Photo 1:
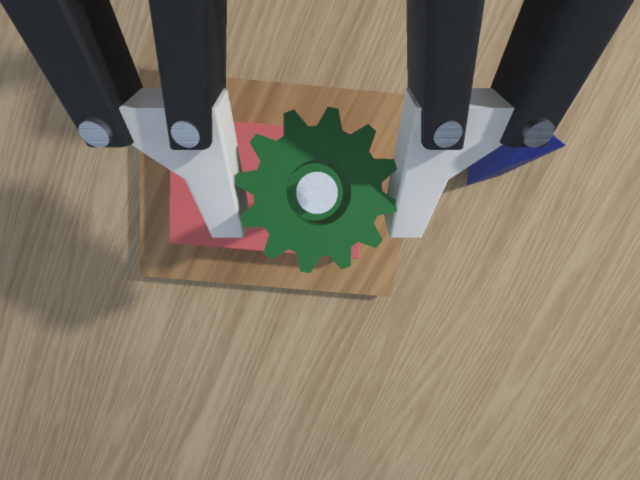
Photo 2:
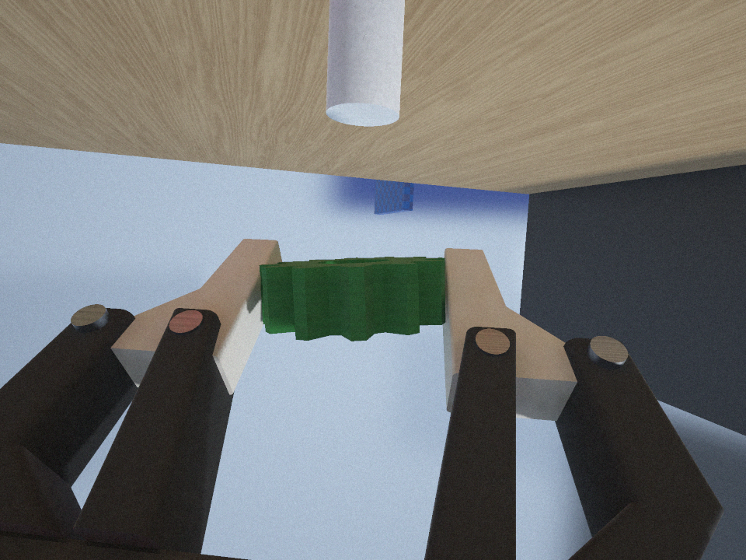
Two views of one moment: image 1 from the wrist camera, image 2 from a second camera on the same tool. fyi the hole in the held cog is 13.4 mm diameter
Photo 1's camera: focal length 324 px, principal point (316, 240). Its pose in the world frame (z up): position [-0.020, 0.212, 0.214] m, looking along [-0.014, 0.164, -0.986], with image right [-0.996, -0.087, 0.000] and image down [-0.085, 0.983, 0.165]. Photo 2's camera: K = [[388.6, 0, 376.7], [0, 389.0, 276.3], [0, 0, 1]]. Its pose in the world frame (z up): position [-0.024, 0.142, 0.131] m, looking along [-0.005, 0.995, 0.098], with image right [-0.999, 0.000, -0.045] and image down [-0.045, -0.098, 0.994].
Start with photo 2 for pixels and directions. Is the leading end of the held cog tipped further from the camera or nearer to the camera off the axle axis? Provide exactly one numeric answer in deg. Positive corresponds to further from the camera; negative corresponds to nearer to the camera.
1
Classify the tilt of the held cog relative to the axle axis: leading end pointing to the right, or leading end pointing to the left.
left
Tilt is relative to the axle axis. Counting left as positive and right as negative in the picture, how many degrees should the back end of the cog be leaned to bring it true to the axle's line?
5°
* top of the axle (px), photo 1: (317, 193)
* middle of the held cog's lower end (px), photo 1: (314, 192)
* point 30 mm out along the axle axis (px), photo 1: (317, 195)
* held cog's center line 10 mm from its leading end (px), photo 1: (318, 193)
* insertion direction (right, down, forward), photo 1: [0.00, -0.17, 0.99]
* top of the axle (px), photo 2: (362, 115)
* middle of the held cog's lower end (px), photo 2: (353, 261)
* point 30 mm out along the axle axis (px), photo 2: (356, 280)
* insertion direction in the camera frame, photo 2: [0.04, -0.99, -0.10]
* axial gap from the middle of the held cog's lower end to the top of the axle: 2.63 cm
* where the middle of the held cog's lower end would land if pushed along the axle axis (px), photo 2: (359, 114)
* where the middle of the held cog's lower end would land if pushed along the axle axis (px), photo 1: (315, 190)
